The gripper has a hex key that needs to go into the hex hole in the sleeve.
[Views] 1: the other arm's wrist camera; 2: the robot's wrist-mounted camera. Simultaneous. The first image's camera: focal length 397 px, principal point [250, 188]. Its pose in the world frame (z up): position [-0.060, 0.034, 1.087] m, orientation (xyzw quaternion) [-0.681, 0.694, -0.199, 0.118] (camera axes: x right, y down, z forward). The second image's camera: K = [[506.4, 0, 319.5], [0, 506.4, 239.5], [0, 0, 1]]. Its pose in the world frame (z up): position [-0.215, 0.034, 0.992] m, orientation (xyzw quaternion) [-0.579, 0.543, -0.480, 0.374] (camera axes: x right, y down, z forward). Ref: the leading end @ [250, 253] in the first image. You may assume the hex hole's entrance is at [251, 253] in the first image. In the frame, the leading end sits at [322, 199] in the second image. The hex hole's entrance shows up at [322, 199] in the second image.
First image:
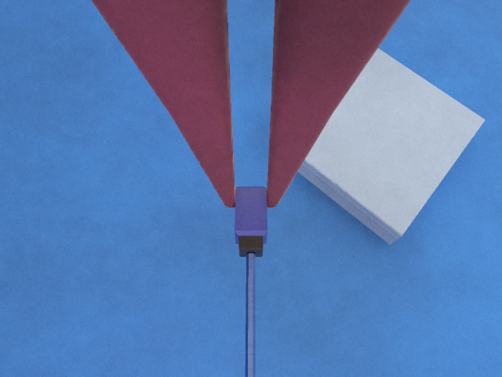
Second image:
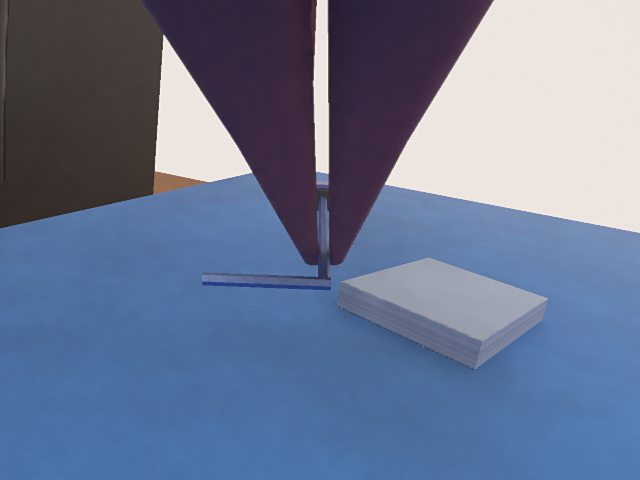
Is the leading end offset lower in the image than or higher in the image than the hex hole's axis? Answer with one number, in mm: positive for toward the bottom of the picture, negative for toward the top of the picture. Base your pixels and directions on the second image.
-0.1
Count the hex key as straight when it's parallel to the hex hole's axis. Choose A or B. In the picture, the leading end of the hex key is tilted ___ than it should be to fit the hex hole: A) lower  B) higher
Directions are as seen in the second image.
B
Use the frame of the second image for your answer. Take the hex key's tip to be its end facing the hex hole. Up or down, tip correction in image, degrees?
Down 8°
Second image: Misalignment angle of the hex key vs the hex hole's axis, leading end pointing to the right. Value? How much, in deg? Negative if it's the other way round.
1
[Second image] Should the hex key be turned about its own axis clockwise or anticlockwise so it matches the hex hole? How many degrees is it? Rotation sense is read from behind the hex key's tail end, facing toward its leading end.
Can't tell exactly from this view: probably between 25° clockwise and 5° anticlockwise. I'd look again from closer, or from another side.
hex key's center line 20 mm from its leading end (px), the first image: [250, 315]
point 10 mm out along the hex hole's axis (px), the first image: [251, 282]
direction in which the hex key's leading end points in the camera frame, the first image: [0.00, -0.92, 0.39]
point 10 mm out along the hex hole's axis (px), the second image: [323, 202]
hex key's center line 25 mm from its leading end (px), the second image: [323, 217]
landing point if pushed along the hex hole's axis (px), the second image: [322, 199]
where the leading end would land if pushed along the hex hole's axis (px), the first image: [250, 253]
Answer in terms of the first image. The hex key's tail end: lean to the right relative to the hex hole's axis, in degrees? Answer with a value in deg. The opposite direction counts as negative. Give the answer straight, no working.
0
